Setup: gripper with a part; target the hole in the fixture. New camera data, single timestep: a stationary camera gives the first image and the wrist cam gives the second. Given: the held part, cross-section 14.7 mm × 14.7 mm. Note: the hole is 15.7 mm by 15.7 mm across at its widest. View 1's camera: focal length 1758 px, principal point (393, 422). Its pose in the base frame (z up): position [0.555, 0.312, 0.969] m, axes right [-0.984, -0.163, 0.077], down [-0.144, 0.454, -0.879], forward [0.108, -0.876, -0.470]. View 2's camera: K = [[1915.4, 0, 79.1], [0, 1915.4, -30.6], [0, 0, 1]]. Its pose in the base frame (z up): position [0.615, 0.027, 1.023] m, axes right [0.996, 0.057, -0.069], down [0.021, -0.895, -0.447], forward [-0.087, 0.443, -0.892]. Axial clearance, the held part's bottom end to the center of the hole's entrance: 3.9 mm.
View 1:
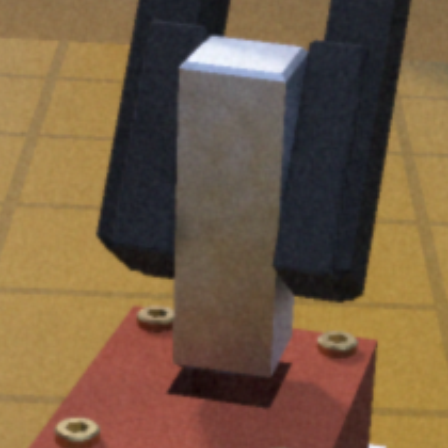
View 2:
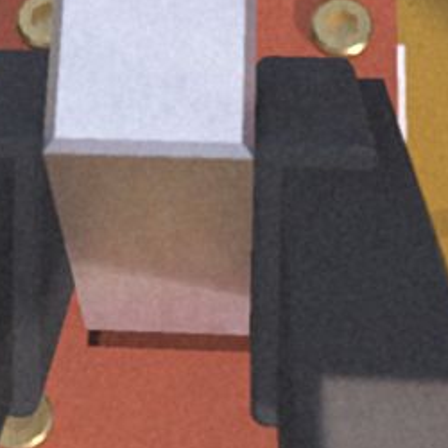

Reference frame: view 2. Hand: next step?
It's lined up and straight, so slide it straight in.
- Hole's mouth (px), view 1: (230, 378)
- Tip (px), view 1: (233, 354)
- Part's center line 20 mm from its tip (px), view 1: (238, 229)
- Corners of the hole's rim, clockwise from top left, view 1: (193, 349), (292, 363), (269, 408), (165, 393)
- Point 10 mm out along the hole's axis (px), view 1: (232, 317)
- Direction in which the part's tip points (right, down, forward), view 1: [-0.08, 0.88, 0.47]
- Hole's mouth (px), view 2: (174, 267)
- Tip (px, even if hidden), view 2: (170, 256)
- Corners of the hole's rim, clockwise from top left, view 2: (95, 186), (259, 191), (256, 352), (86, 346)
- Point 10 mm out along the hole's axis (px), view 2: (171, 233)
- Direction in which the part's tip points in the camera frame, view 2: [0.07, 0.45, 0.89]
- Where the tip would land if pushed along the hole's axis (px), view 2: (171, 269)
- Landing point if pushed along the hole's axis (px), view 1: (232, 377)
